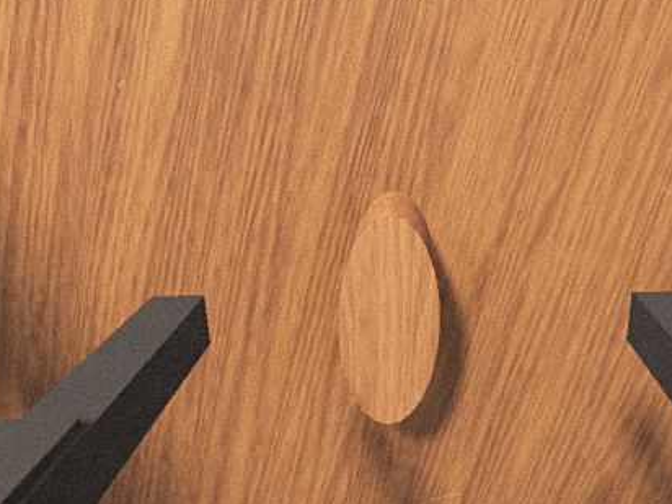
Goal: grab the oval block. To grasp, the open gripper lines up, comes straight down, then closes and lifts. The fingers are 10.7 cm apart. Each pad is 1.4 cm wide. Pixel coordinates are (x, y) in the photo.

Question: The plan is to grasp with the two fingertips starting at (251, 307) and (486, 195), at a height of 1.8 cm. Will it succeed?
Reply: Yes.
